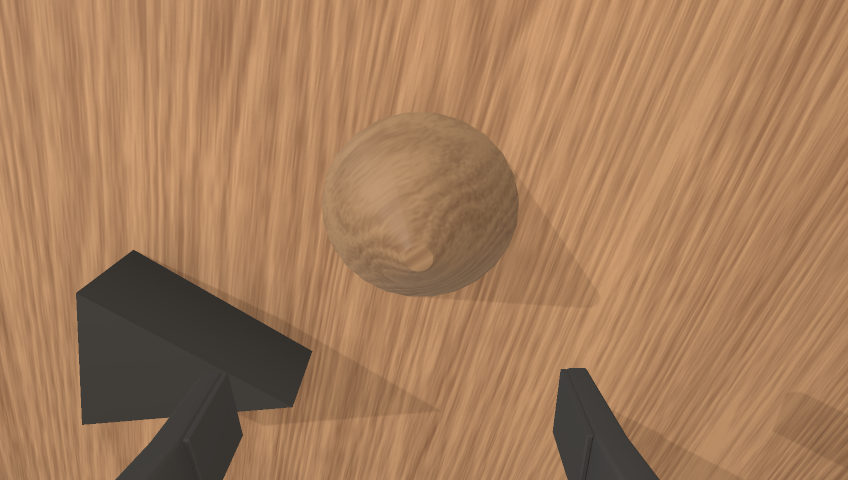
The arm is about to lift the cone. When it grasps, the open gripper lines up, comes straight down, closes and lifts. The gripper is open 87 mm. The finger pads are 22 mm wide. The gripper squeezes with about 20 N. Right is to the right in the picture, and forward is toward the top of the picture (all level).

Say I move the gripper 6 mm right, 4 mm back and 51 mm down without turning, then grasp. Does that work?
No
